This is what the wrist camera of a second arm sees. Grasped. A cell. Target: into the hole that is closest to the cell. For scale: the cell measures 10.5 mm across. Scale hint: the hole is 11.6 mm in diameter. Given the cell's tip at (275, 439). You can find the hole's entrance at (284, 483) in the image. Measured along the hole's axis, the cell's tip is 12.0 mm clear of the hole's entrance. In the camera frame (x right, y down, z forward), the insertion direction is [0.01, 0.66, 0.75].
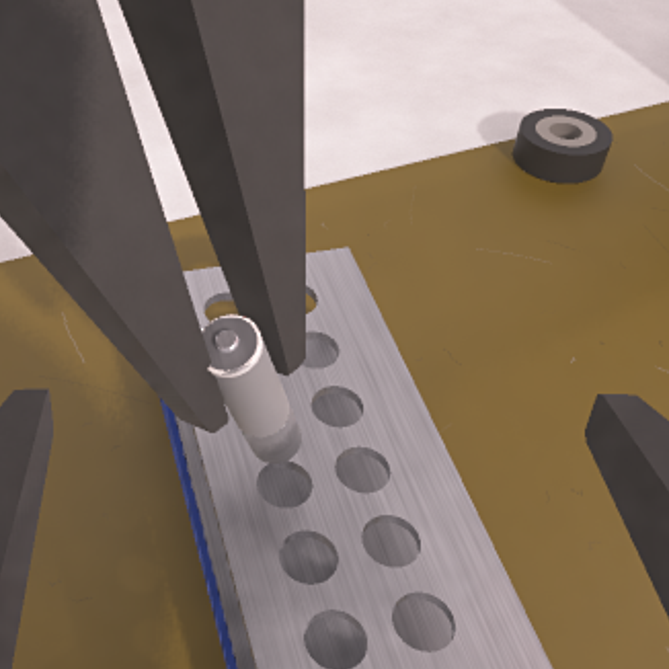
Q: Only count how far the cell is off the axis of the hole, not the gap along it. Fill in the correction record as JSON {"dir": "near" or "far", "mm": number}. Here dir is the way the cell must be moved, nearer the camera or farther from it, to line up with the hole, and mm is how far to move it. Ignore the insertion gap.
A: {"dir": "near", "mm": 2.3}

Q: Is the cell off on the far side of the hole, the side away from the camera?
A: Yes

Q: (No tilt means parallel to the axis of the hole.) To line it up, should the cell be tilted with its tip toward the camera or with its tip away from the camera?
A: Tilt it 17° with its tip toward the camera.

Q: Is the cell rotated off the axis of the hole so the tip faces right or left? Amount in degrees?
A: right, 12 deg

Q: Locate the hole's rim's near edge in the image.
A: (281, 507)

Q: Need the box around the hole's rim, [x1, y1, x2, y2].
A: [256, 460, 312, 508]

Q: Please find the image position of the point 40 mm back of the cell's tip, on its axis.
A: (233, 354)

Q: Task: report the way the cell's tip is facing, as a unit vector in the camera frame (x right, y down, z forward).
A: [0.26, 0.44, 0.86]

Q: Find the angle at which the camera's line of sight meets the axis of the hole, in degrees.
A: 33 deg

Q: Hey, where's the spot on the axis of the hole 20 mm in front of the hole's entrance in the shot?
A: (292, 427)

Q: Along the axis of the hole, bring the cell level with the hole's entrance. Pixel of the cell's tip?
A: (271, 472)
